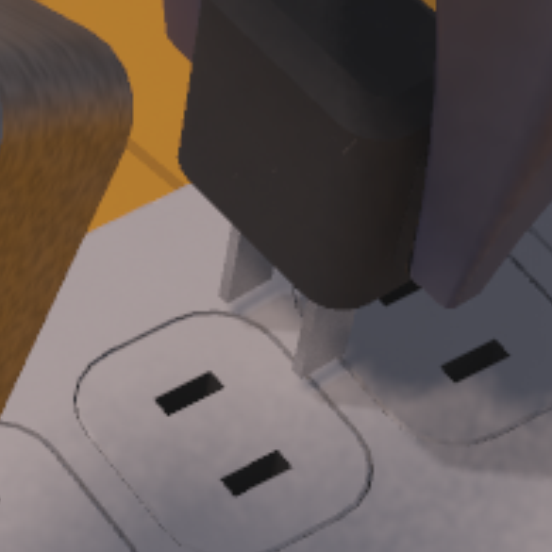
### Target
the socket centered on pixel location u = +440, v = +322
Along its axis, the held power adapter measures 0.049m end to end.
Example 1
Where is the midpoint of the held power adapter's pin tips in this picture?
(281, 326)
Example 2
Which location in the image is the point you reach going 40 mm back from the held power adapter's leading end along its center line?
(334, 71)
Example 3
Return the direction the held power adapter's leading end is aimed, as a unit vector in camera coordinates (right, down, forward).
[0.03, 0.52, 0.86]
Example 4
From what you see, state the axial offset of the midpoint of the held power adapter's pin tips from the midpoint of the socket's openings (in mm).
3.4 mm
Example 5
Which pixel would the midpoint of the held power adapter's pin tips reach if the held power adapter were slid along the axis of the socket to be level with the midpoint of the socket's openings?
(276, 345)
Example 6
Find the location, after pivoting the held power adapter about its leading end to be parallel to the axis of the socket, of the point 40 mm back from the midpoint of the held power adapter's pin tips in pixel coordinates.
(334, 71)
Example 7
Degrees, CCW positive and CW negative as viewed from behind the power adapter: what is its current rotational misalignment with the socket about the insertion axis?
4°
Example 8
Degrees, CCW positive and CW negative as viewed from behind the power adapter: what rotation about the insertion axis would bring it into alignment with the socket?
-4°
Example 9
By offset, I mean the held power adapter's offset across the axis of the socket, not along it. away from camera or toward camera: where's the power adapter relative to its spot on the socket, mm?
toward camera, 8.1 mm
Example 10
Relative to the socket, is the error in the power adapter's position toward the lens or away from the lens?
Toward the lens
